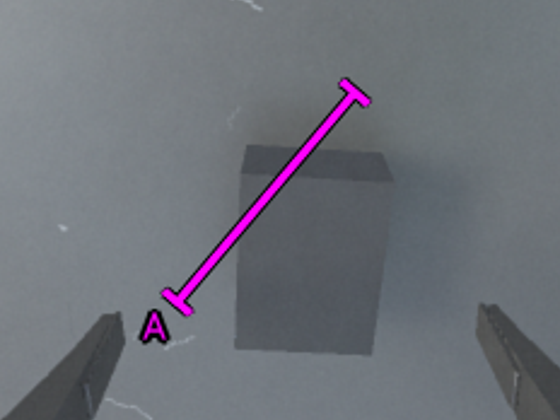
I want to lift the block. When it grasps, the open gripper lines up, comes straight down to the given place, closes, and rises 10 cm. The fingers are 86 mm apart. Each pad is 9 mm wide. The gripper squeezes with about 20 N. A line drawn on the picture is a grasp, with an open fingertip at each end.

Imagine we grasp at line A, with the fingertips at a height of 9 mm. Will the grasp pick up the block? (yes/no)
no
